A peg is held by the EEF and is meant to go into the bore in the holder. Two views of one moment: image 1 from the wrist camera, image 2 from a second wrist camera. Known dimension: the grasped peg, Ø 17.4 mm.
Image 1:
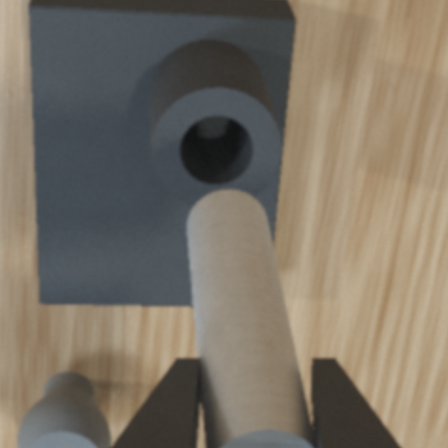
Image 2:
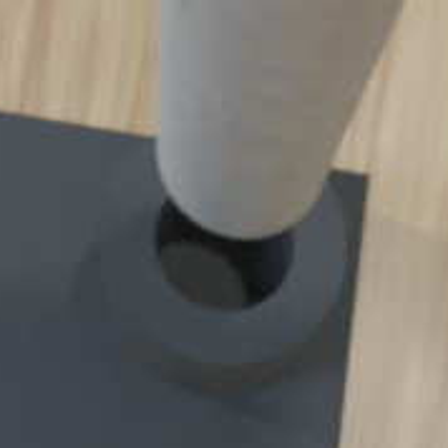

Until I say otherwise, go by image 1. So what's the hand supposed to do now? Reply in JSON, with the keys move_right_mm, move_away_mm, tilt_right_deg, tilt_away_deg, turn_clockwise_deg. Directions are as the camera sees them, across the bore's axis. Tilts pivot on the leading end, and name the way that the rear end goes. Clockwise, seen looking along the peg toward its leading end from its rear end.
{"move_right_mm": 0.3, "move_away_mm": 0.3, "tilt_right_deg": 0, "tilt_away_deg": 0, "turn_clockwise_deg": 0}
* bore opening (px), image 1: (216, 150)
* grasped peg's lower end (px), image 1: (227, 226)
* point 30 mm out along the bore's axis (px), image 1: (225, 204)
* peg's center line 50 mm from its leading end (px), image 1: (246, 356)
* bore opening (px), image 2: (225, 241)
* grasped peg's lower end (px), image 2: (242, 153)
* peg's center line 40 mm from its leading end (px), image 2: (273, 11)
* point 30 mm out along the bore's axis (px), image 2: (239, 184)
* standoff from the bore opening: 41.3 mm
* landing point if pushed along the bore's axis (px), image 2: (222, 239)
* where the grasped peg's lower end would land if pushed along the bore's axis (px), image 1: (215, 149)
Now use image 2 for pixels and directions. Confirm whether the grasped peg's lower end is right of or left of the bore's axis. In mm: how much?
left, 0.3 mm
